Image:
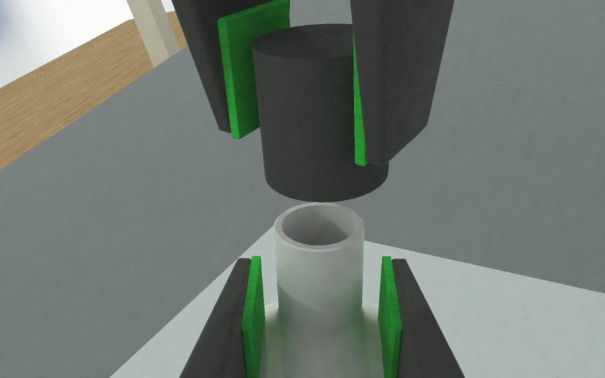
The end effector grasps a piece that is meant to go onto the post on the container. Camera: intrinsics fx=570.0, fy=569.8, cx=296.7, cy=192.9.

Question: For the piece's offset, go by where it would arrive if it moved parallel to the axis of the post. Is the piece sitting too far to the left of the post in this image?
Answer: No

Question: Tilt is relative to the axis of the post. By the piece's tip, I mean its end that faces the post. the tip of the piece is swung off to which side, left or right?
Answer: right

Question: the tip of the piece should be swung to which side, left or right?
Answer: left

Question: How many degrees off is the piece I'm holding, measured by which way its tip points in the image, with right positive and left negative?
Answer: 2°

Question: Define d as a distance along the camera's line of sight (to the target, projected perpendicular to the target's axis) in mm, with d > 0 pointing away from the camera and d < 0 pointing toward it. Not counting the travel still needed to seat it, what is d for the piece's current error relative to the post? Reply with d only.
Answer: 2.3

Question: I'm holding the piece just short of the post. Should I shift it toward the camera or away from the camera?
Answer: I should shift it toward the camera.
